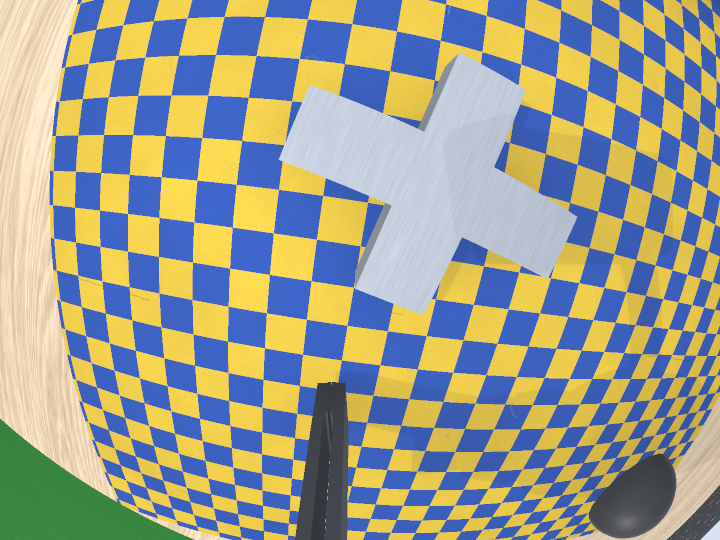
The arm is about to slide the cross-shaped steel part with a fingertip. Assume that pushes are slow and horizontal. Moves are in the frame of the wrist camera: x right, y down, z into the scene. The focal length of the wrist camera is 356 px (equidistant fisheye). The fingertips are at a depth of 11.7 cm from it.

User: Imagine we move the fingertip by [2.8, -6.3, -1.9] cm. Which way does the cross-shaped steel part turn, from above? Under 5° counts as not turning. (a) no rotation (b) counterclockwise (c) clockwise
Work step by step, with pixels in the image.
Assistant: The push goes from [333, 406] to [427, 212].
In the image, it goes mostly up.
The center of mass is at [437, 183].
The push's line passes through the center of mass.
Pushing up, through the center of mass, slides it with almost no turn.
Answer: a
